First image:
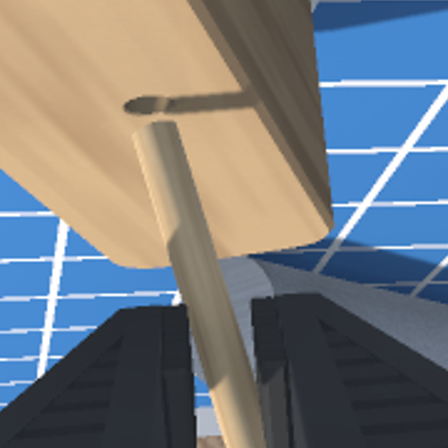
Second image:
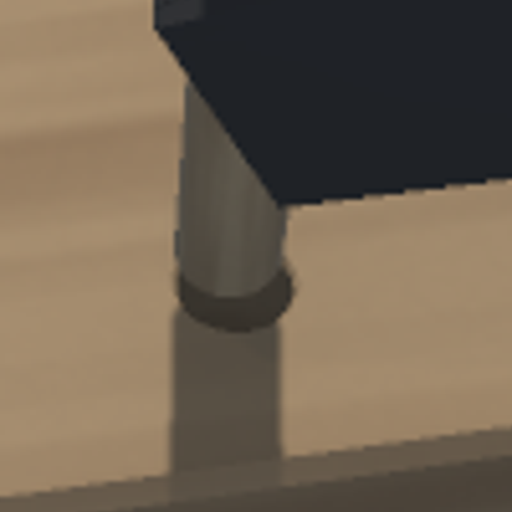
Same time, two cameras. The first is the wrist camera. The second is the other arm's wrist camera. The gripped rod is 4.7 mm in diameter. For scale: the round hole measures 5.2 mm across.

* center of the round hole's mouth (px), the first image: [149, 106]
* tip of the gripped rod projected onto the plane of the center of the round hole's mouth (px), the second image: [224, 288]
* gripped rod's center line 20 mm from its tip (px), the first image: [209, 311]
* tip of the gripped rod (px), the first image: [154, 130]

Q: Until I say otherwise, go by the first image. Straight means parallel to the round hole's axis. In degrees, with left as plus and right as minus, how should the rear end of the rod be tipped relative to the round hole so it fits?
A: +12°

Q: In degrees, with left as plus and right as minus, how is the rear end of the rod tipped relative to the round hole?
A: -12°
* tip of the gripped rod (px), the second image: [228, 249]
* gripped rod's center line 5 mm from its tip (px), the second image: [234, 189]

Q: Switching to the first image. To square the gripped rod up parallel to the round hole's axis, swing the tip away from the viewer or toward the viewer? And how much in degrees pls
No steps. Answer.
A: 1° away
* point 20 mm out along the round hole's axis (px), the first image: [163, 292]
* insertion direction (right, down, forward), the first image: [-0.09, -0.96, 0.26]
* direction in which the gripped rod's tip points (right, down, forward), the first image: [-0.29, -0.93, 0.23]
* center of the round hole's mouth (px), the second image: [235, 284]
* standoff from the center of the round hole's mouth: 3 mm
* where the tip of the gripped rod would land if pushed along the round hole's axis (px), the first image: [152, 107]
